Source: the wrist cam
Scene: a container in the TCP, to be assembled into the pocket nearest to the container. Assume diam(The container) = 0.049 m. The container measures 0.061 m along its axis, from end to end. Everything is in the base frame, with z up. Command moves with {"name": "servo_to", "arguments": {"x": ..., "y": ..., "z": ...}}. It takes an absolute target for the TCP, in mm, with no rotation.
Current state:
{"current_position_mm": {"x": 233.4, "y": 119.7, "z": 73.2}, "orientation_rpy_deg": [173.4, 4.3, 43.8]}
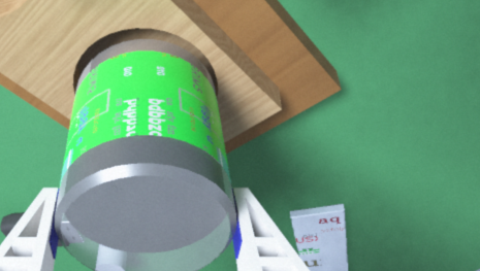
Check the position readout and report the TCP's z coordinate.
73.2 mm
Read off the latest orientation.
[173.4, 4.3, 43.8]
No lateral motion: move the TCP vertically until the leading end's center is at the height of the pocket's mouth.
{"name": "servo_to", "arguments": {"x": 233.4, "y": 119.7, "z": 68.9}}
